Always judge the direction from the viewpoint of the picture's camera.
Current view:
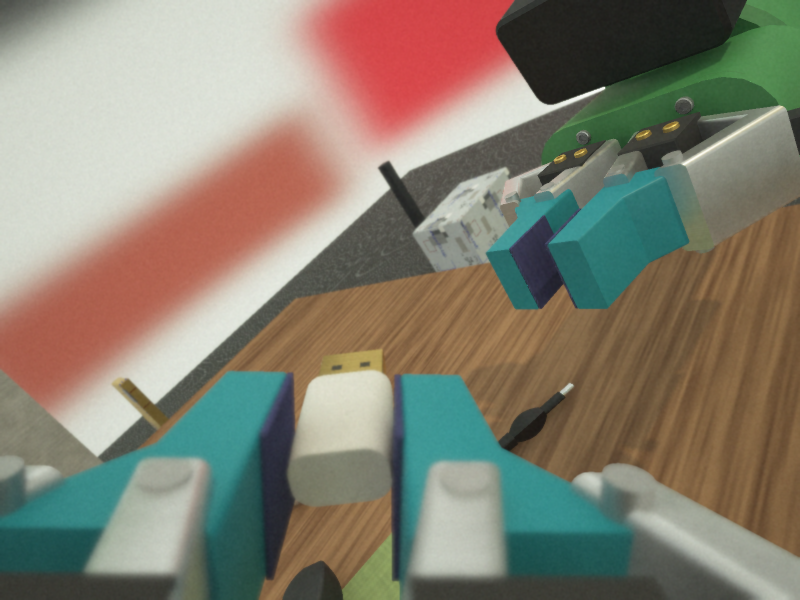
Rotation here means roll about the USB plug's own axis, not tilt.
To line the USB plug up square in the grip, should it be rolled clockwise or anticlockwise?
Clockwise
